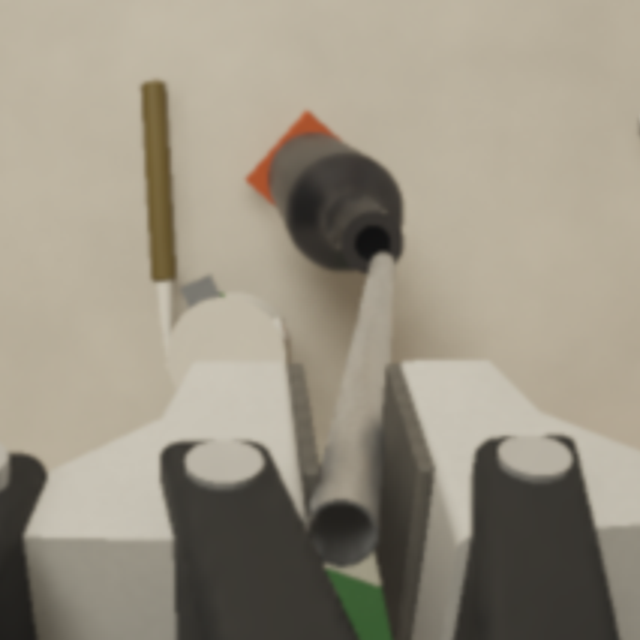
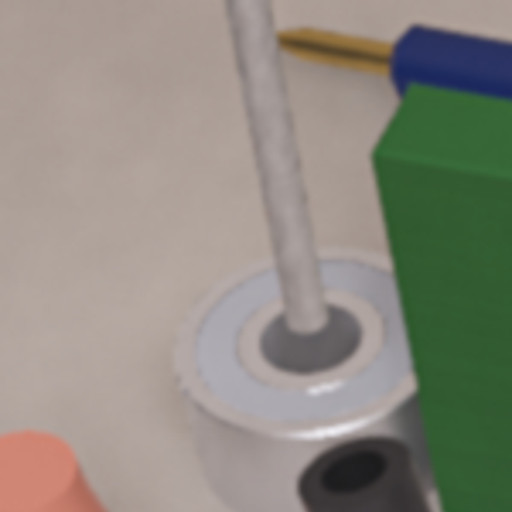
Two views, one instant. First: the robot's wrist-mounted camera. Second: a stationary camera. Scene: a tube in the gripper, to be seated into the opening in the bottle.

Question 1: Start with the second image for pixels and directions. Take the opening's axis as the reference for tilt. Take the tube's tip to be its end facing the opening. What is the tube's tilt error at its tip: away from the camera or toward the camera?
The tip is off by 6.9° away from the camera.
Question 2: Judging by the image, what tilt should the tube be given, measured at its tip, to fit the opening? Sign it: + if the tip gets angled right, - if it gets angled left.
8.5°
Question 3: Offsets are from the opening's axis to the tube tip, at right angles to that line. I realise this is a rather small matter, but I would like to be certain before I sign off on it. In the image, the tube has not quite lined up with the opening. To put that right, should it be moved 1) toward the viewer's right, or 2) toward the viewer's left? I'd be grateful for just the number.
2
